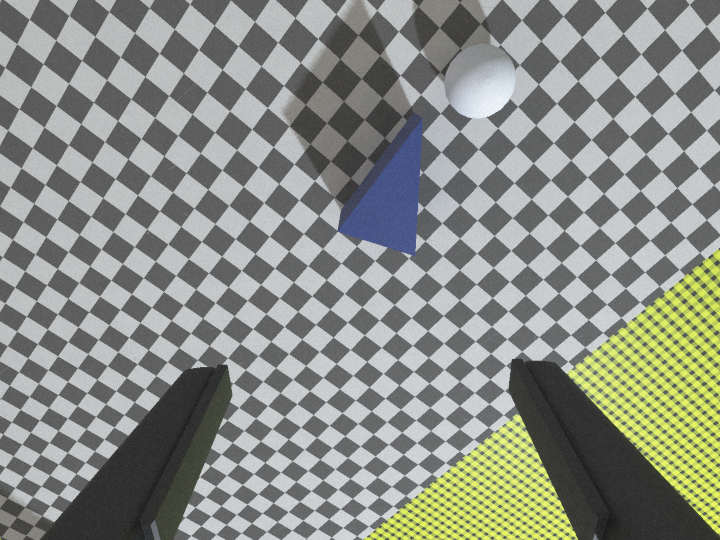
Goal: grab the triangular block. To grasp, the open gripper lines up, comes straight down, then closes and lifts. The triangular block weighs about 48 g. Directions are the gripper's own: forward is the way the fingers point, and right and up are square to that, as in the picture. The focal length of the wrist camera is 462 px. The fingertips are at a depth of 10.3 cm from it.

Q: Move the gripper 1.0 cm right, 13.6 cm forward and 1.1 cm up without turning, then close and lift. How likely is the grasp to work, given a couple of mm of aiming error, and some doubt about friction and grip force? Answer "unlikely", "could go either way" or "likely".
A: could go either way
